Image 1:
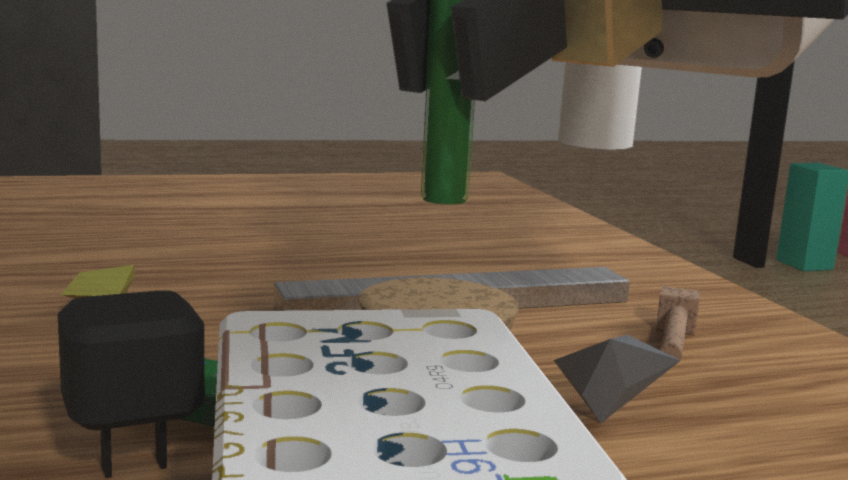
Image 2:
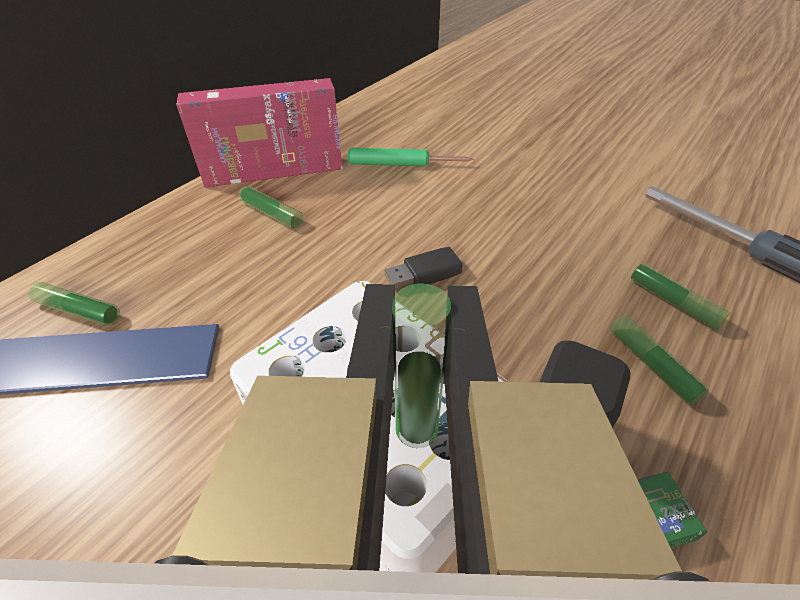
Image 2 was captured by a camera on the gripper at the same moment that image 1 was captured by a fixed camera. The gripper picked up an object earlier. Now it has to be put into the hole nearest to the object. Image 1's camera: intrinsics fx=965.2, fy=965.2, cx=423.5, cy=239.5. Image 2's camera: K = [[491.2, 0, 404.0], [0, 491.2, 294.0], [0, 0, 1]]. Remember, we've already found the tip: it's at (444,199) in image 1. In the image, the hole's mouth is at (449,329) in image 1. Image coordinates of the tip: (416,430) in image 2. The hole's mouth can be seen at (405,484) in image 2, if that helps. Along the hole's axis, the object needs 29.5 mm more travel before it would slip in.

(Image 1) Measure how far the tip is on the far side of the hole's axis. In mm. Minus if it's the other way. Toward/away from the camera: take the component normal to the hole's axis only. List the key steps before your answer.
Image 1: tip at (444,199), hole at (449,329)
Image 2: tip at (416,430), hole at (405,484)
Let g be the gap along the axis, d the offset away from image 1's camera, and s the offset to the right in image 1
s ≈ -2.9 mm
In image 1 it looks 28.0 mm out along the axis: 0.94 g + 0.33 d = 28.0
In image 2 it looks 12.6 mm out along the axis: 0.39 g - 0.77 d - 0.5 s = 12.6
Solving: g = 29.6 mm, d = 0.5 mm
Answer: 0.5

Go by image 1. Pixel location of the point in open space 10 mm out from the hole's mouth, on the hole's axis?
(452,286)

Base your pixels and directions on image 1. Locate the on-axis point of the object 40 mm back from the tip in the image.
(455,12)

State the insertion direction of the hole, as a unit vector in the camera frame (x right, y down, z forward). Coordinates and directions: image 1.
[-0.05, 0.97, 0.25]

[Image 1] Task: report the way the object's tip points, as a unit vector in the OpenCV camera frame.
[-0.05, 0.97, 0.25]

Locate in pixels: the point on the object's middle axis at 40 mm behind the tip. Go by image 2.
(421,324)

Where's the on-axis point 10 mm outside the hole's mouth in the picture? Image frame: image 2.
(405,469)

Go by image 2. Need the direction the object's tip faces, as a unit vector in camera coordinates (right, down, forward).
[0.00, 0.70, 0.72]

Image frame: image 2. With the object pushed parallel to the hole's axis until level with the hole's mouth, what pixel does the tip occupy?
(414,481)

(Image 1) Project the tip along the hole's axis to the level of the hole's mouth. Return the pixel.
(436,327)
